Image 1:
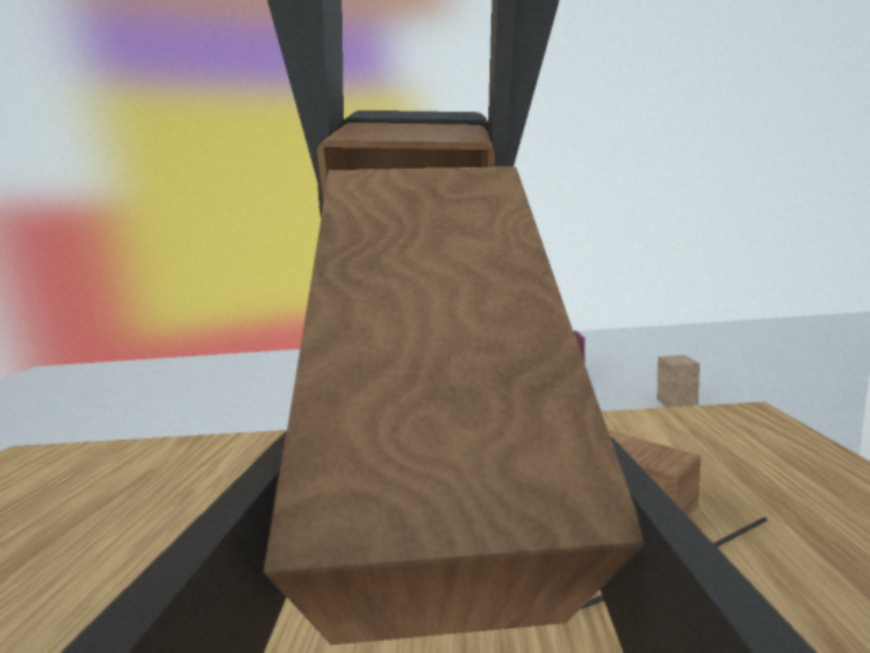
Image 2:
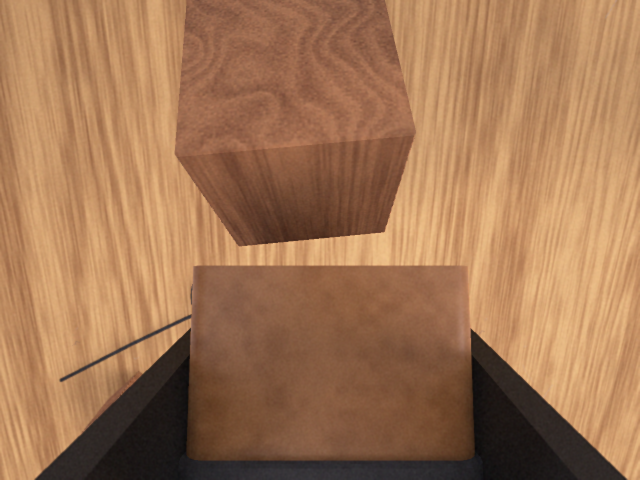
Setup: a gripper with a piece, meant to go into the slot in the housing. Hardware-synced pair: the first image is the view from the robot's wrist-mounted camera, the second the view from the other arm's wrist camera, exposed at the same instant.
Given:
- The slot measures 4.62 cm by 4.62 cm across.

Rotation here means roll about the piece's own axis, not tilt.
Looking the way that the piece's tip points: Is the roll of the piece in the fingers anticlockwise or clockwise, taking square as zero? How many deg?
1° clockwise

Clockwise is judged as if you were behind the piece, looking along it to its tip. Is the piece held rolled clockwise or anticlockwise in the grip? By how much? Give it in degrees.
1° clockwise
